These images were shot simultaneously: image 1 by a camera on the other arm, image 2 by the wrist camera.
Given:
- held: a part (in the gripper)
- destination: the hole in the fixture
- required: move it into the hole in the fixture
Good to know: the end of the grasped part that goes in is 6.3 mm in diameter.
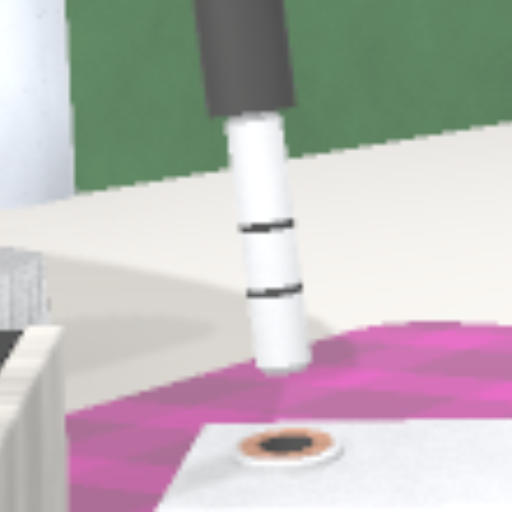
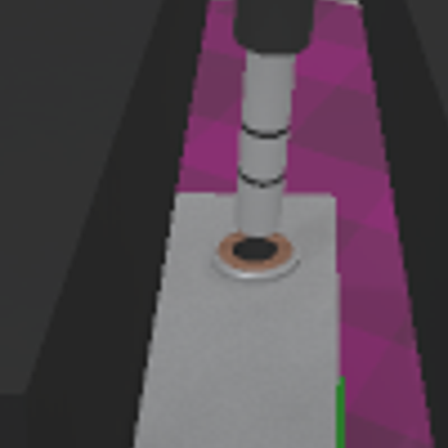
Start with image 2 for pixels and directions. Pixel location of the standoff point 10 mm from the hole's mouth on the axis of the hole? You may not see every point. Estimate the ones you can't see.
(255, 186)

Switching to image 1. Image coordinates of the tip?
(285, 371)

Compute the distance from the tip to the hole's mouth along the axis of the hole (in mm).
6.9 mm

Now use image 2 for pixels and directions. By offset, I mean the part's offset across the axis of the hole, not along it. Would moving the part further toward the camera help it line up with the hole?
No

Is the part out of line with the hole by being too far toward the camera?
Yes

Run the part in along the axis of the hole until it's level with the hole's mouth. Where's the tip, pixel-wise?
(257, 272)

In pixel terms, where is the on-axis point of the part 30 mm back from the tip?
(272, 36)

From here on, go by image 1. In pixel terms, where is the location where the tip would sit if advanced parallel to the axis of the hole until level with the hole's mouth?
(289, 428)

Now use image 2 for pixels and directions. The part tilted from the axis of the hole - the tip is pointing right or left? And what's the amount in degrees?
left, 4 degrees

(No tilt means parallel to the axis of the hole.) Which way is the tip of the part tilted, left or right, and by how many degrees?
Left, 4 degrees

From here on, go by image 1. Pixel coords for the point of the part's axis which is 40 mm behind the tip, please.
(241, 22)

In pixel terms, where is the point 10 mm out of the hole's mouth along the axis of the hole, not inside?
(280, 359)

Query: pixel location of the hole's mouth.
(286, 444)

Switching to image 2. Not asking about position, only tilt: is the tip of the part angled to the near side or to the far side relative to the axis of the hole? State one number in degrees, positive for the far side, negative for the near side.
7

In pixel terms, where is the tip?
(256, 227)

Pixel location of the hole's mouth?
(255, 249)
